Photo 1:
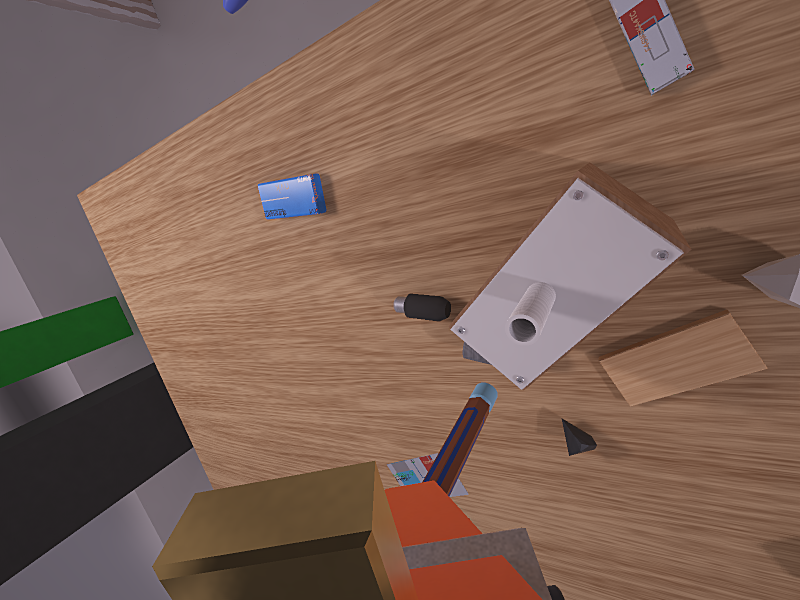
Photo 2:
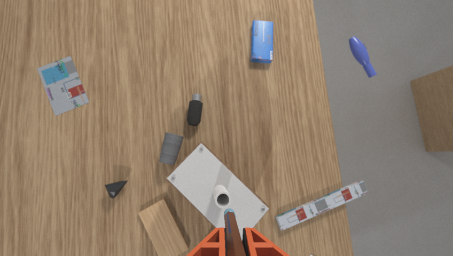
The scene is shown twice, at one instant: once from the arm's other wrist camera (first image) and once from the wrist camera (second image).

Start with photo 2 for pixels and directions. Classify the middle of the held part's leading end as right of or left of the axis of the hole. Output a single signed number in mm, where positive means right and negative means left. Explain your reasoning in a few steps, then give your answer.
Leading end at [229, 213], hole at [223, 199]
Gap along the axis ≈ 50.8 mm
Pushed straight in, it lands at [223, 198]
Its miss has a component of 0.1 px right
Scale that way ≈ 1.06 px/mm
Offset = 0.1 / 1.06 = 0.1 mm
=> 0.1
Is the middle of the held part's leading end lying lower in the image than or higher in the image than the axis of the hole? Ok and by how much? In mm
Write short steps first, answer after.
Leading end at [229, 213], hole at [223, 199]
Gap along the axis ≈ 50.8 mm
Pushed straight in, it lands at [223, 198]
Its miss has a component of 1.1 px up in the image
Scale that way ≈ 1.11 px/mm
Offset = 1.1 / 1.11 = 1.0 mm
=> higher, 1.0 mm
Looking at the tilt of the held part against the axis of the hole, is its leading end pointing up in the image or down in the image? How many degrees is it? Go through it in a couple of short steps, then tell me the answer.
Leading end at [229, 213]
50 mm back along its center line: [234, 241]
If it were straight, that would be at [241, 244]
The difference has a component of 2.9 px up in the image
At about 2.38 px/mm, that's 2.9 / 2.38 = 1.2 mm
Its rear end leans asin(1.2 / 50) = 1° that way, so its leading end points down in the image
=> down, 1°
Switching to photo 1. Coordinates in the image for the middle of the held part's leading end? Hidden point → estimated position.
[487, 390]
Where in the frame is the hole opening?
[522, 330]
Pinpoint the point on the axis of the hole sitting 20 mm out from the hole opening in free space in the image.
[511, 350]
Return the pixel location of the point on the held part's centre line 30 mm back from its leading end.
[454, 453]
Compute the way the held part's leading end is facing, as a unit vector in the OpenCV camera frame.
[0.50, -0.41, 0.76]
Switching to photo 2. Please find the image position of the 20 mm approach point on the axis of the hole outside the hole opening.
[225, 204]
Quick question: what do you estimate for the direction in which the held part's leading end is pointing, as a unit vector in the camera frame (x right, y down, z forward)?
[0.00, 0.17, 0.99]
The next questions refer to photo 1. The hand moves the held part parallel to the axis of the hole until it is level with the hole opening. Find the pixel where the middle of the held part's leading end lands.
[520, 330]
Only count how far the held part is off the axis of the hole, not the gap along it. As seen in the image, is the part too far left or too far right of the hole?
Too far left
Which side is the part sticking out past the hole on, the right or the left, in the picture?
left
